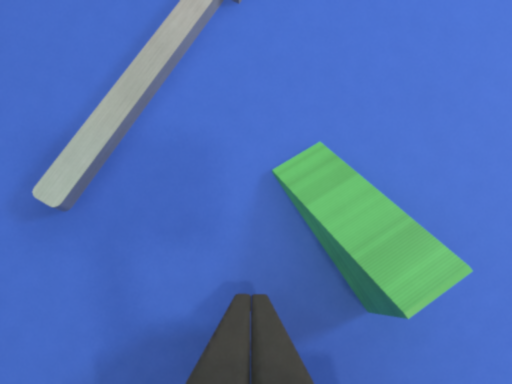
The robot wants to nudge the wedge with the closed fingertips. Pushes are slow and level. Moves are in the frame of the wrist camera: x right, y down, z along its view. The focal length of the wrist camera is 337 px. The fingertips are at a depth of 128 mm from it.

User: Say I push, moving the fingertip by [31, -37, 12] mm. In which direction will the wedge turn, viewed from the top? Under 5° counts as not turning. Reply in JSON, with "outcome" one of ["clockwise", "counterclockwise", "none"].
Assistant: {"outcome": "clockwise"}

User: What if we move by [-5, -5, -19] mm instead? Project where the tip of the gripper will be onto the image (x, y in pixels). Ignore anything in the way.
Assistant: [234, 305]

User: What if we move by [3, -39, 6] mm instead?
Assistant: [257, 201]

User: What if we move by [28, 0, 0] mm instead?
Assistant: [325, 303]

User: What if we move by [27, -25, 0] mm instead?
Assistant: [322, 236]

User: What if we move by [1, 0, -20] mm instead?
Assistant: [254, 323]

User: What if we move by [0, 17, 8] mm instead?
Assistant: [251, 338]
